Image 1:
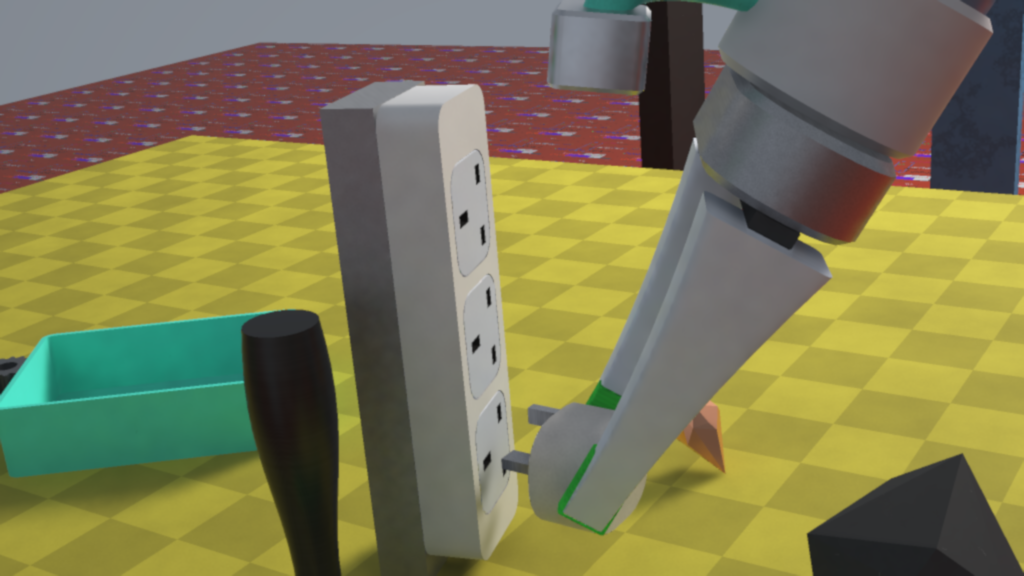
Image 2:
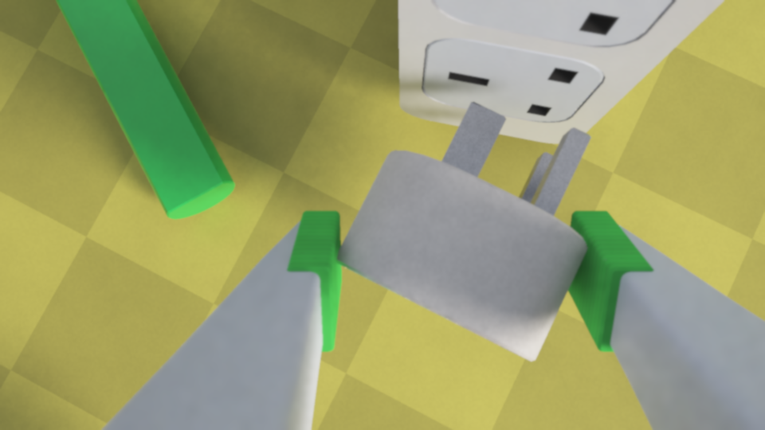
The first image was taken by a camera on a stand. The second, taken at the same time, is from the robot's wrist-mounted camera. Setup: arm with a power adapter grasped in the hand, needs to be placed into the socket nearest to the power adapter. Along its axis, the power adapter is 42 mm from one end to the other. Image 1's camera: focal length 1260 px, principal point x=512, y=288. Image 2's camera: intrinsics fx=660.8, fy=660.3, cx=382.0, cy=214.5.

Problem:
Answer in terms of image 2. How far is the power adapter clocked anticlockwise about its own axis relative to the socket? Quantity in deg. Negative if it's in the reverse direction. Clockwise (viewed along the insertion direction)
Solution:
-2
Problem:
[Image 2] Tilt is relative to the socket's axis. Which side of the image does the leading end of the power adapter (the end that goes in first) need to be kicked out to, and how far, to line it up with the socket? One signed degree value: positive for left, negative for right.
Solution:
15°
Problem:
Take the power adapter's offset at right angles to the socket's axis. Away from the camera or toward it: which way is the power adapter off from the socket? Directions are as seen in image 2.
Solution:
away
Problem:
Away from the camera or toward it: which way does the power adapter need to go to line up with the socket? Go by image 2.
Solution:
toward
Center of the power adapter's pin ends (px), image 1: x=517, y=450
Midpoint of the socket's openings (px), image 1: x=493, y=451
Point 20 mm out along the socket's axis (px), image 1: x=546, y=455
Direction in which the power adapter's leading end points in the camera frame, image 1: [-0.84, -0.13, 0.52]
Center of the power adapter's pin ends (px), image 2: x=520, y=126
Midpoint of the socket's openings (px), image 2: x=504, y=85
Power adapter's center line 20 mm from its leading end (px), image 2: x=478, y=212
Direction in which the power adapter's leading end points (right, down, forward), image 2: [0.45, -0.89, 0.10]
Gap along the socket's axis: 0.74 cm
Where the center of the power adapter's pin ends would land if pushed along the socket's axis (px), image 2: x=527, y=93
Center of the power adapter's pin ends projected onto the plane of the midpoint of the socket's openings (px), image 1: x=498, y=449
